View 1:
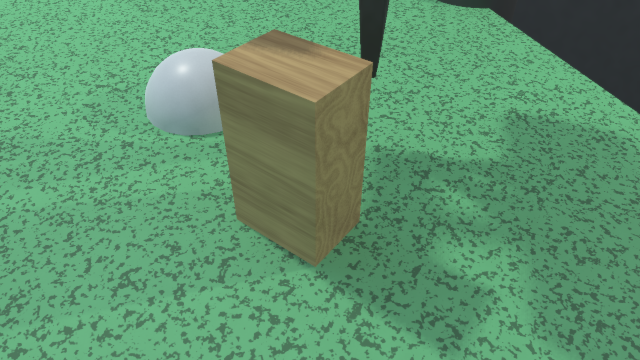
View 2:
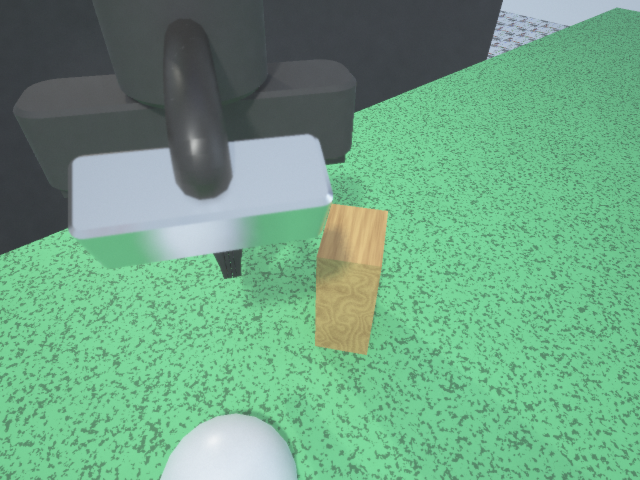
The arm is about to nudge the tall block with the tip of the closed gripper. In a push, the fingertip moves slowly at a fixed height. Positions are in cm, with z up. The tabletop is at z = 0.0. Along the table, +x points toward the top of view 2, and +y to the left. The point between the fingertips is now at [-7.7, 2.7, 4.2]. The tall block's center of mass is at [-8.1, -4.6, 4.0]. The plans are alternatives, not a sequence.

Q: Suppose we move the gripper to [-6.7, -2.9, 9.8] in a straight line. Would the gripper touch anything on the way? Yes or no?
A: No

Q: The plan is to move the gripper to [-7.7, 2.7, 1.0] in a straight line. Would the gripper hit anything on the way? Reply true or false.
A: false
